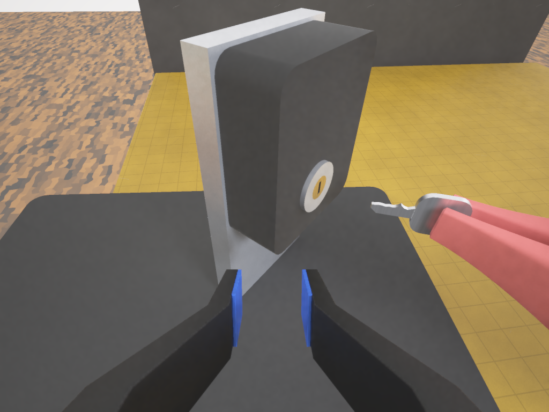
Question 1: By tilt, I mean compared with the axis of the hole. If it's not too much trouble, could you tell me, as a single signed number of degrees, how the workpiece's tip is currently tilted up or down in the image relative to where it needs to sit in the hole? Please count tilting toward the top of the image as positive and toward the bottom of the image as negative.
-15°
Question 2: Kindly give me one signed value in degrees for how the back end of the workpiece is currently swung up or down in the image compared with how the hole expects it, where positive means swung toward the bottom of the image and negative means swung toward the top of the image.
-15°
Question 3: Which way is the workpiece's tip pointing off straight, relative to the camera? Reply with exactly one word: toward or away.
toward
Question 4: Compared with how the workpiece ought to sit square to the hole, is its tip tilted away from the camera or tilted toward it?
Toward it
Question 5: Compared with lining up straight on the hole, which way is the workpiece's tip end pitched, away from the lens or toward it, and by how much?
Toward the lens, 19°
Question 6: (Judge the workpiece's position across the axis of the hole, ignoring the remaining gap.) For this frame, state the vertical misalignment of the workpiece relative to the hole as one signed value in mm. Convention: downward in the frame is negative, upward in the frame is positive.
+3 mm
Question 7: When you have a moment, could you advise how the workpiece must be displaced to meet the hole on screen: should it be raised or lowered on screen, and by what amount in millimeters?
Lowered, 3 mm
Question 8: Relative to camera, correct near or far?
Near
